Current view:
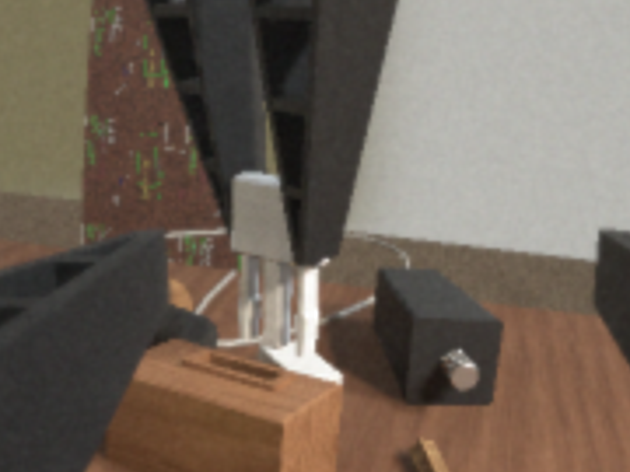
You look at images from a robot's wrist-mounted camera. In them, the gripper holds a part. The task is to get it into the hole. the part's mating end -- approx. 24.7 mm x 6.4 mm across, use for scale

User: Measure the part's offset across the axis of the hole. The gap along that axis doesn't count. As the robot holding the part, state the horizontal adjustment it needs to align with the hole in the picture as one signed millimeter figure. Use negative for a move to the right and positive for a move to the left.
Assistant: +10.4 mm

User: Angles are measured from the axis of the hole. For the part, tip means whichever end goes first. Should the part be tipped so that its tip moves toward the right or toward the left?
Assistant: Its tip should move toward the left.

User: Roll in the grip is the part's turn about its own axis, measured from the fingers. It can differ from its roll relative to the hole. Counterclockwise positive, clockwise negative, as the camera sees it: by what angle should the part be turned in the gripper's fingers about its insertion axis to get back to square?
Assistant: -20°

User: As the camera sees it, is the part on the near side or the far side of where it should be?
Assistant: the far side

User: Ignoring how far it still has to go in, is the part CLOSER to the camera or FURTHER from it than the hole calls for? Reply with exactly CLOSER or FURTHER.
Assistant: FURTHER

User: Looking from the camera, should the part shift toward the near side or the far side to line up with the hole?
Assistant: Near side
